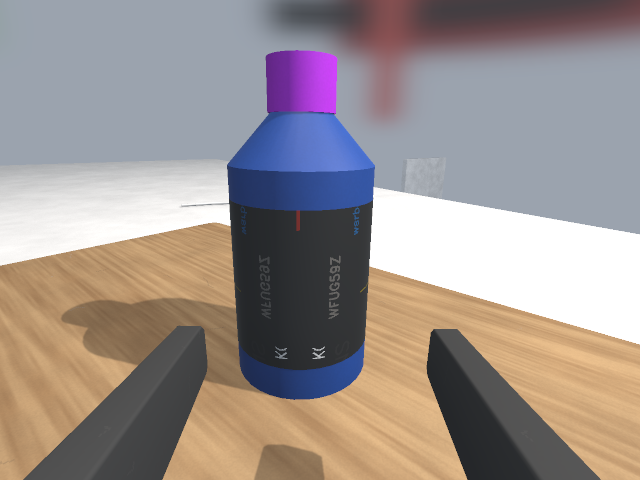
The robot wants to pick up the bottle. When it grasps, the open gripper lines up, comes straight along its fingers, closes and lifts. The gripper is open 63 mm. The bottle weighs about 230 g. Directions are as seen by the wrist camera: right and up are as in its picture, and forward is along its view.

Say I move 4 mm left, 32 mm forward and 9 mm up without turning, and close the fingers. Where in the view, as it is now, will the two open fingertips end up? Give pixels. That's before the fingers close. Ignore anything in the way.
(222, 296) and (389, 298)

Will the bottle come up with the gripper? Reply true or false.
false
